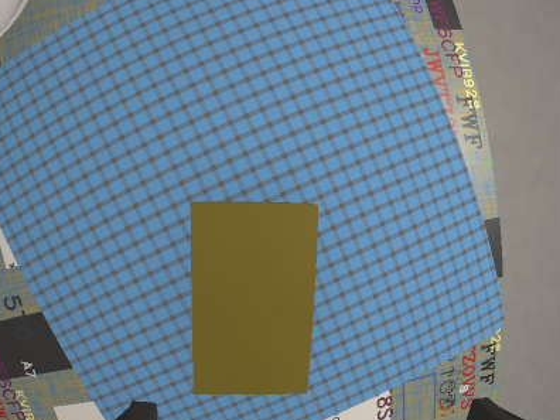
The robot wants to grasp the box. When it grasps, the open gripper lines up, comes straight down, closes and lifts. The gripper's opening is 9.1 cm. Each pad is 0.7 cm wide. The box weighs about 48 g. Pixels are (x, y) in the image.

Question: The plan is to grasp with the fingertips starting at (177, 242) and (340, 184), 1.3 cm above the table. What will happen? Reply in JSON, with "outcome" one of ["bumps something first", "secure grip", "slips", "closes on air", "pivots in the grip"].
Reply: {"outcome": "slips"}
